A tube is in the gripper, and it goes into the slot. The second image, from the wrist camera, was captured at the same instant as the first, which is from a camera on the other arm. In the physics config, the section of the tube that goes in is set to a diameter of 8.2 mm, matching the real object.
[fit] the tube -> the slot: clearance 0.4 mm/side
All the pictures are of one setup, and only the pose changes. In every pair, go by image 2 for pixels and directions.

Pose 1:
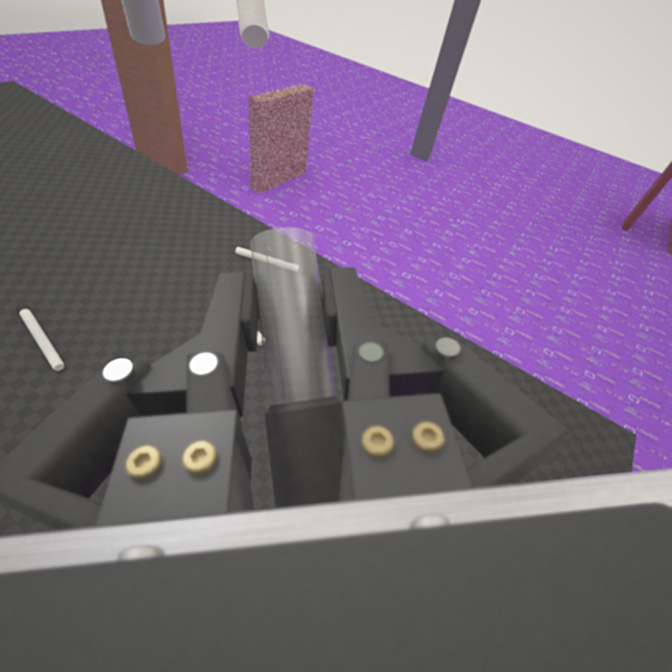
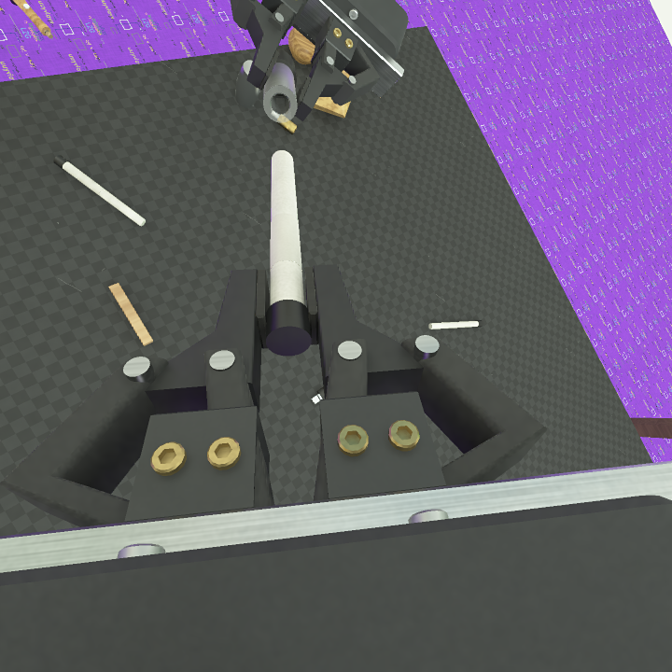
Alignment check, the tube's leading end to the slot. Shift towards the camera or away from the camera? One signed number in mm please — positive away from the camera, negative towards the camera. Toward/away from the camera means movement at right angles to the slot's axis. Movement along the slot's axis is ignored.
0
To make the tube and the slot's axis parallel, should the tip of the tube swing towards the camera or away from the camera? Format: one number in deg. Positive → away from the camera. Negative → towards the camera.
0
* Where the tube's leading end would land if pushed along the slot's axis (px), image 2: [280, 104]

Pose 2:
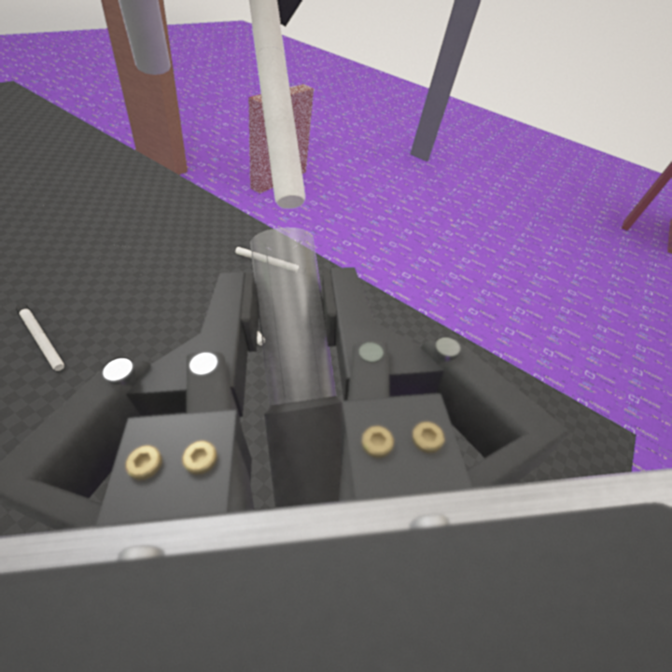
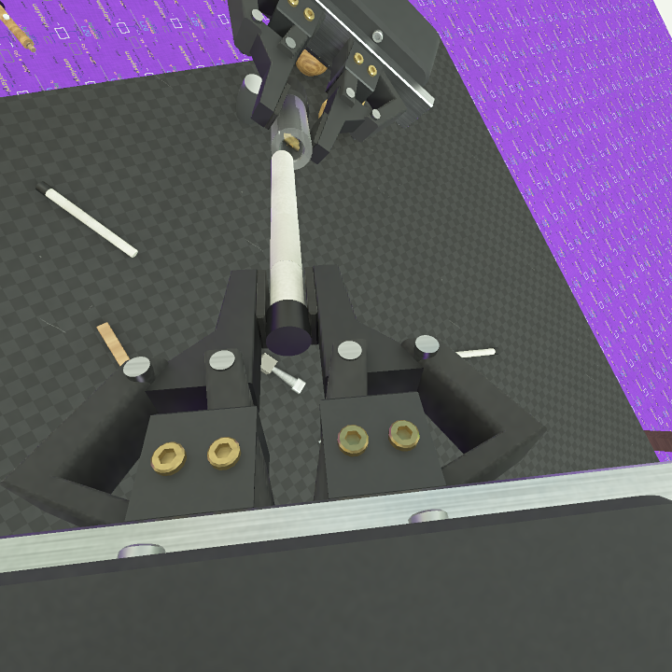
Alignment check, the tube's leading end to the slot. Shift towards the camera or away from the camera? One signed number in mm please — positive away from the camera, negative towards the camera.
+1
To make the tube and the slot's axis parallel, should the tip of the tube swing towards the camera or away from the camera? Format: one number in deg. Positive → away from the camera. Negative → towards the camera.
0
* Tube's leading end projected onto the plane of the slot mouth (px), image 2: [281, 147]

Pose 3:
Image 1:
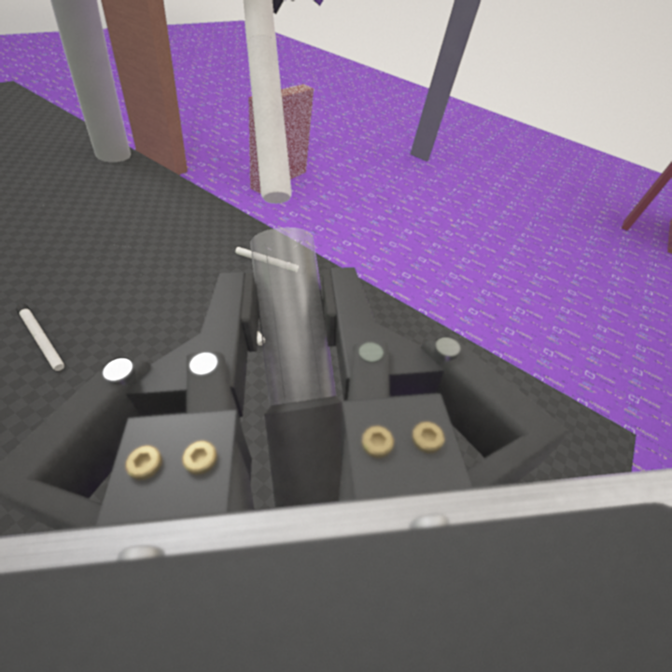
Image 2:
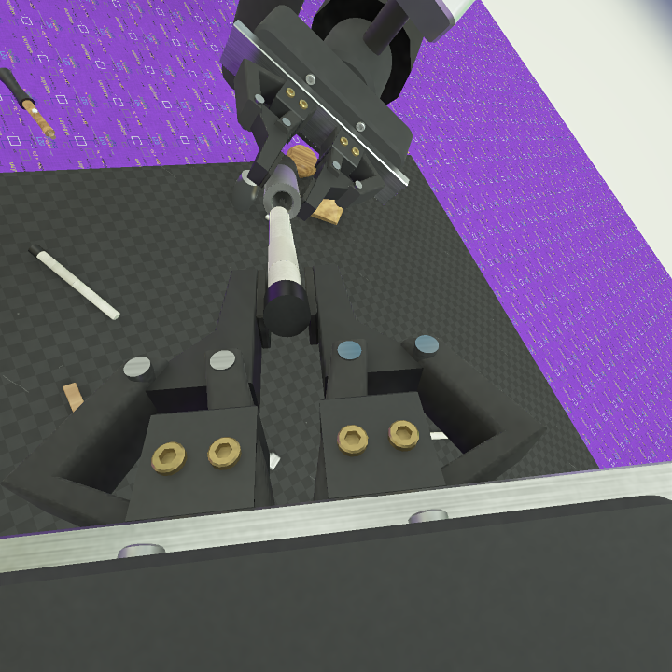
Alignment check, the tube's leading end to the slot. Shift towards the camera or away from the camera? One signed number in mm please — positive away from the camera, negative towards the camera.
-2
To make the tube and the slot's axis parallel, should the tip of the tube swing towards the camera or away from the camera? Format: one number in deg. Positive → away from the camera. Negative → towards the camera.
-4
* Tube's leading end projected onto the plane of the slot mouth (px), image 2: [278, 206]

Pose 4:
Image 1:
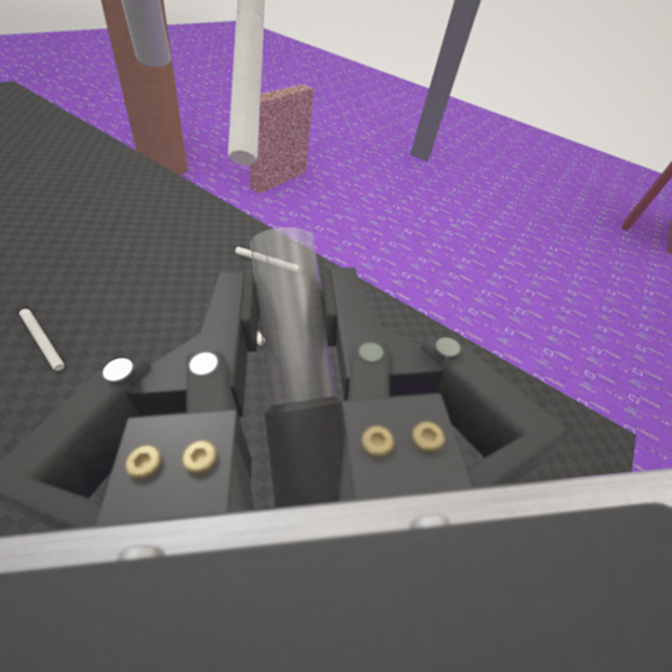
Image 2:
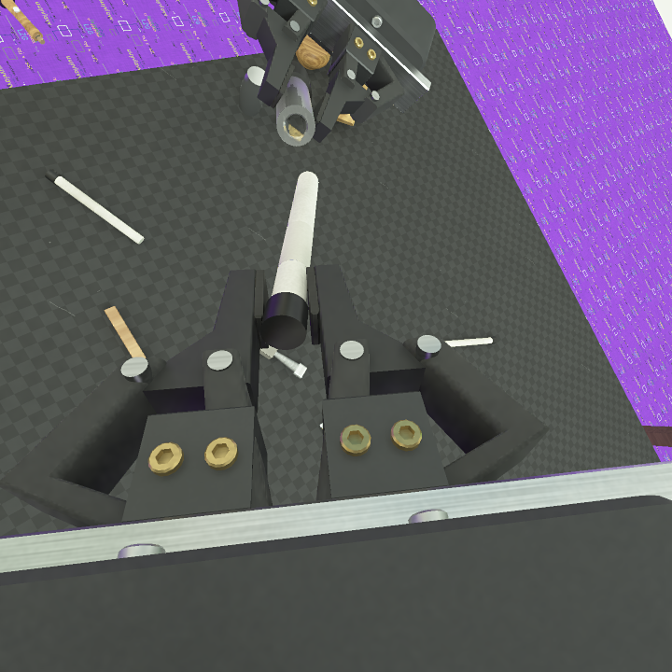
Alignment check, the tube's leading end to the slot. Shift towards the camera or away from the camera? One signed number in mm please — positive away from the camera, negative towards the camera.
-10
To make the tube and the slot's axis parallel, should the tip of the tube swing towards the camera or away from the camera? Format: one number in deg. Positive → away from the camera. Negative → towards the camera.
-7
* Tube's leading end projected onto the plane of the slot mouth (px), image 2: [304, 150]

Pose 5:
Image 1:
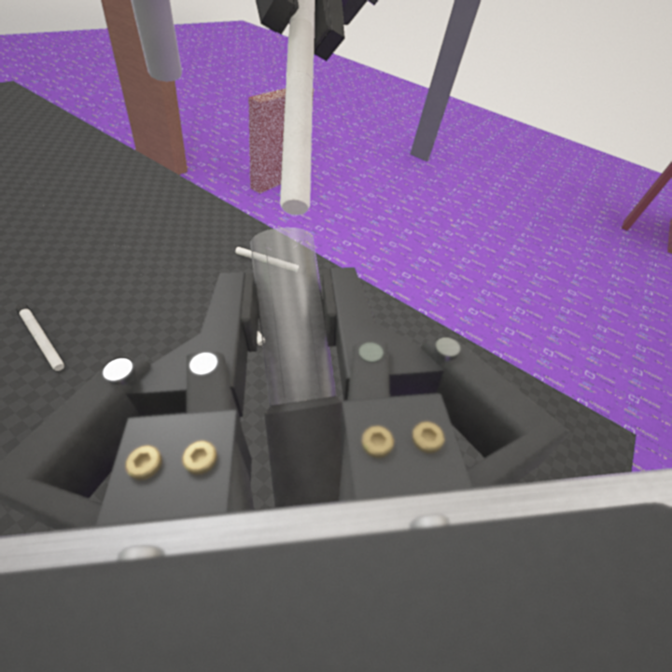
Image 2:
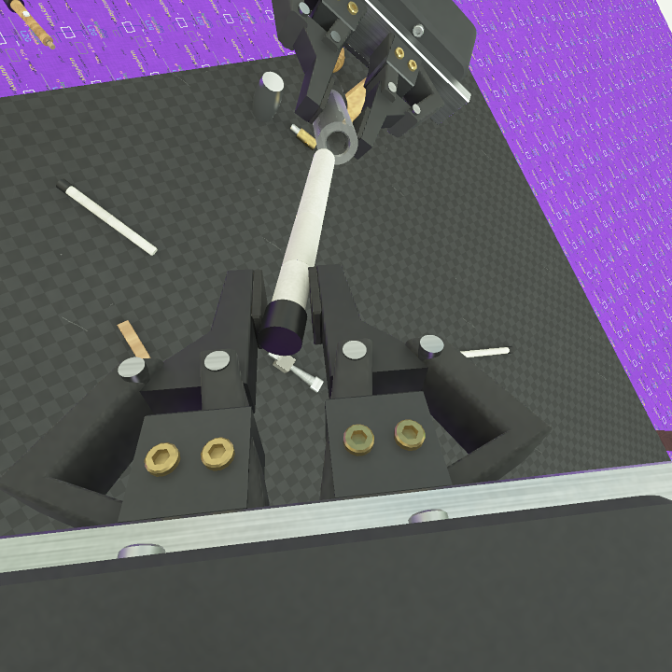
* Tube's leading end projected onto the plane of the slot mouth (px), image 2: [321, 146]
